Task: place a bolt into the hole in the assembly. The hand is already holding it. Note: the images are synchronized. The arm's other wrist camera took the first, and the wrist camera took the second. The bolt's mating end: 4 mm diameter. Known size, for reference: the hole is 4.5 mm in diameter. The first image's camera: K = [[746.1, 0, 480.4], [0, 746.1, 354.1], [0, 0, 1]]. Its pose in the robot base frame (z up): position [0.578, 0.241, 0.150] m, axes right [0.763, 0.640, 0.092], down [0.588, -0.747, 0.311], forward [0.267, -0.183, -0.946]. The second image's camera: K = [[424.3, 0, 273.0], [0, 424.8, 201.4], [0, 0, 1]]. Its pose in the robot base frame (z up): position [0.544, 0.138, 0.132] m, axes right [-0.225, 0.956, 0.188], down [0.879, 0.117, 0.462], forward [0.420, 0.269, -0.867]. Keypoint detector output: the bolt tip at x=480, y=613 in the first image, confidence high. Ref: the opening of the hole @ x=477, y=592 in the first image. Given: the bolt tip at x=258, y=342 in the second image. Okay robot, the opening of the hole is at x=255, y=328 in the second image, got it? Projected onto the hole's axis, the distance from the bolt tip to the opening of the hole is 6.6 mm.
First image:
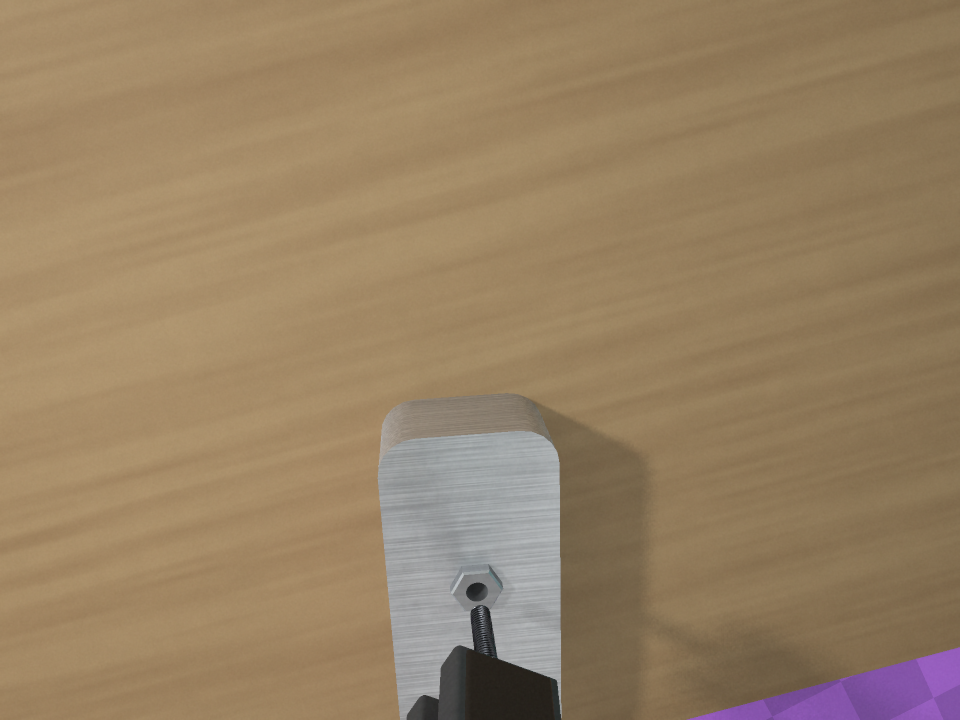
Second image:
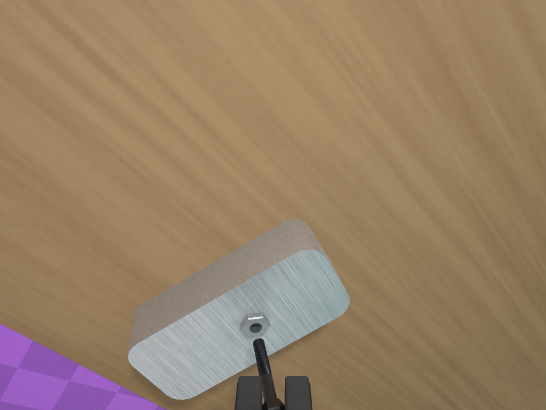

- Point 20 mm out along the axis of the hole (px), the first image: x=487, y=661
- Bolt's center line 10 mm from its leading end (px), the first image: x=485, y=648
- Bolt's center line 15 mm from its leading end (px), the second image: x=266, y=378
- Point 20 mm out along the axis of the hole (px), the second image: x=265, y=374
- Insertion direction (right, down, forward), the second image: [-0.19, -0.46, 0.87]
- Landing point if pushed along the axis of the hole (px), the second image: x=255, y=328
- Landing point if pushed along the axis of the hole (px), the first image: x=477, y=592

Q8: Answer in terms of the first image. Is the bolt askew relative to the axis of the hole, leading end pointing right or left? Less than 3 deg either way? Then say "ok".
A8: ok
